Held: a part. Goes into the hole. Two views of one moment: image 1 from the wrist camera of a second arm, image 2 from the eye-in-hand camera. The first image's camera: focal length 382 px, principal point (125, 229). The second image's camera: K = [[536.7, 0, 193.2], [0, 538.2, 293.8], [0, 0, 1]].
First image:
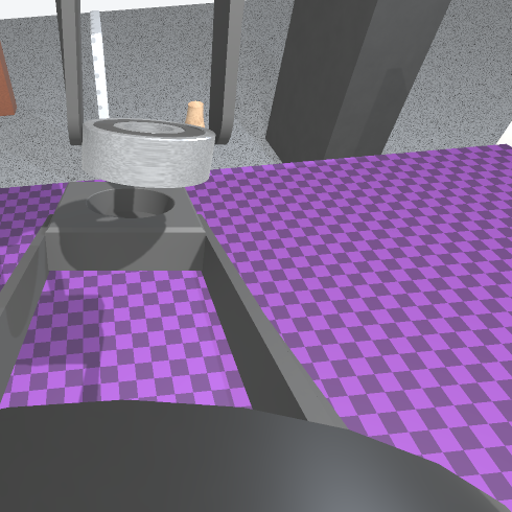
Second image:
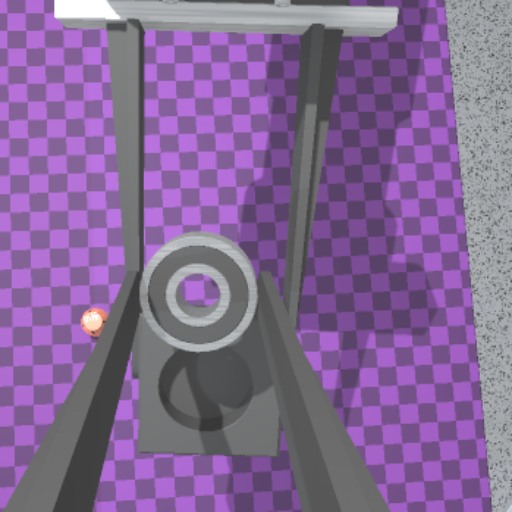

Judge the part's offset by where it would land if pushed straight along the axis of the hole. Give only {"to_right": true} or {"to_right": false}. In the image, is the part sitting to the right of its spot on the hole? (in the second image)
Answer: {"to_right": false}

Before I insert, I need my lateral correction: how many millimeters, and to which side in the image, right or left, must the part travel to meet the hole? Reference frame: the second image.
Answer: 1.1 mm, right

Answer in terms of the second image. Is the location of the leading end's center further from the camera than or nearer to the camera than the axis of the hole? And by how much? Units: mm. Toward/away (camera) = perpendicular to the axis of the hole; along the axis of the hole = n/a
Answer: 43.1 mm nearer

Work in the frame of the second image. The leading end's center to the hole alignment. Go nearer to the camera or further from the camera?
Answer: Further

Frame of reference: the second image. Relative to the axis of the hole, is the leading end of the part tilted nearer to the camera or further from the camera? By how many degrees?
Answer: 1° nearer

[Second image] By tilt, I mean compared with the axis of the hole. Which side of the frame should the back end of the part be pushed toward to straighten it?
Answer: Right
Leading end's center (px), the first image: (145, 169)
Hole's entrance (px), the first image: (130, 201)
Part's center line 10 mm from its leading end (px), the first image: (148, 131)
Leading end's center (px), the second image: (200, 287)
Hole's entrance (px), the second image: (206, 388)
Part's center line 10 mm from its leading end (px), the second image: (198, 294)
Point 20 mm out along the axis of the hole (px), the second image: (206, 411)
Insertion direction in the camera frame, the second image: [0.01, -0.22, 0.97]
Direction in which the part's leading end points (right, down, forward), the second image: [0.08, -0.24, 0.97]
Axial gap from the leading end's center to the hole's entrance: 24.6 mm
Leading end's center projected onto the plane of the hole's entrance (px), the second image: (200, 272)
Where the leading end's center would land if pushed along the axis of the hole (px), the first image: (143, 250)
